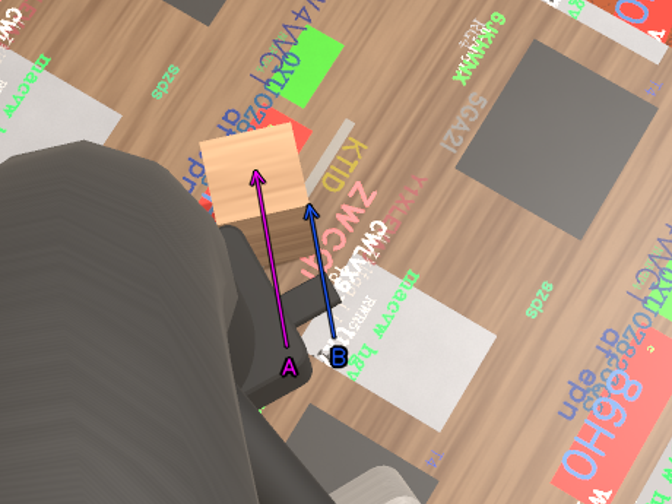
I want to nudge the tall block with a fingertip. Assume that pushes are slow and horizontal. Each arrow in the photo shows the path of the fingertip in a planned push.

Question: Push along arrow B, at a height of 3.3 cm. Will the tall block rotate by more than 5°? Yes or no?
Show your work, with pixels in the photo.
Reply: The push goes from (334, 337) to (309, 205).
In the photo, it goes mostly up.
The center of mass is at (262, 201). Projected to the push's height, it's at (263, 205).
The push's line passes right of the center of mass.
Pushing up, right of the center of mass, turns it counterclockwise.
Answer: Yes
